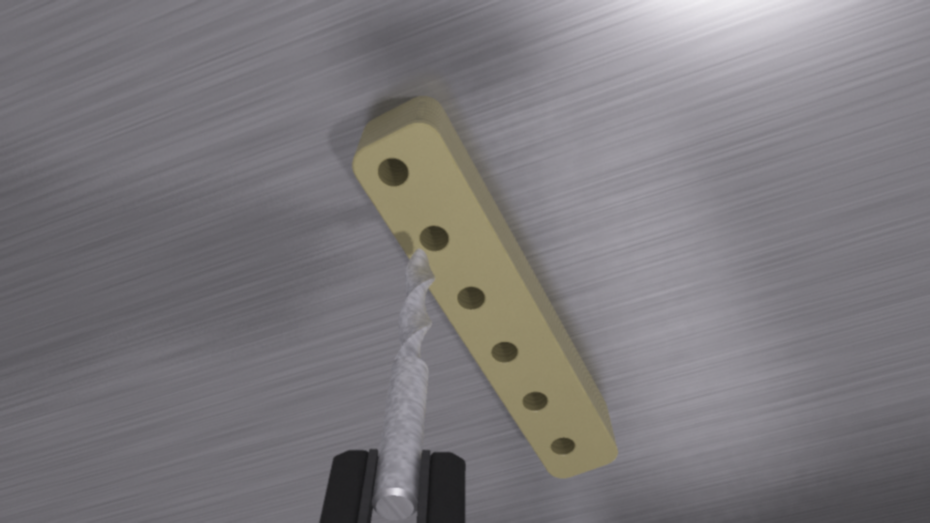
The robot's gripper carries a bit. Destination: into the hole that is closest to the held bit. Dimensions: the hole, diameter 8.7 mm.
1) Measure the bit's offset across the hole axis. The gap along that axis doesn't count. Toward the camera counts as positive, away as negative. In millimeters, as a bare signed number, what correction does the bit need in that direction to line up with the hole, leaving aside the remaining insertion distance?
0.8
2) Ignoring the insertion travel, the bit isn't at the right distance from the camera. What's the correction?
Bring it closer to the camera.
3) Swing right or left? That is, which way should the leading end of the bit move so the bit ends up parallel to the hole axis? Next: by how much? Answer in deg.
0°
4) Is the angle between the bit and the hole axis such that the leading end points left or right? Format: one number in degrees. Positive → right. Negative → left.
0
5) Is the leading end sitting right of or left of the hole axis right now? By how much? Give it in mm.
2.9 mm left
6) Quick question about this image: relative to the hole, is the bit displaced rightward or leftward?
It's displaced leftward.
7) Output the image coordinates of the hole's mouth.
(434, 239)
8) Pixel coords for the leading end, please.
(421, 261)
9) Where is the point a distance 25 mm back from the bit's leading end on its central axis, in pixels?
(416, 312)
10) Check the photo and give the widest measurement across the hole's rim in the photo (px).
29
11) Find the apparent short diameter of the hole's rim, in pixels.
25
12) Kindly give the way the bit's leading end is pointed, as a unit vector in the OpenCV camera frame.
[0.00, -0.51, 0.86]
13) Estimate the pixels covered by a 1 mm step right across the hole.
3.4
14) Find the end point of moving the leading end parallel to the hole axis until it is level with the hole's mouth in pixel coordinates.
(424, 240)
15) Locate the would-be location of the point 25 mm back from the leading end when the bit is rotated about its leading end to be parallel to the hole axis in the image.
(416, 312)
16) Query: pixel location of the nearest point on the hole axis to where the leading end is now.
(432, 259)
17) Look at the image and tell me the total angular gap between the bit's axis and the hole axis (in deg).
0
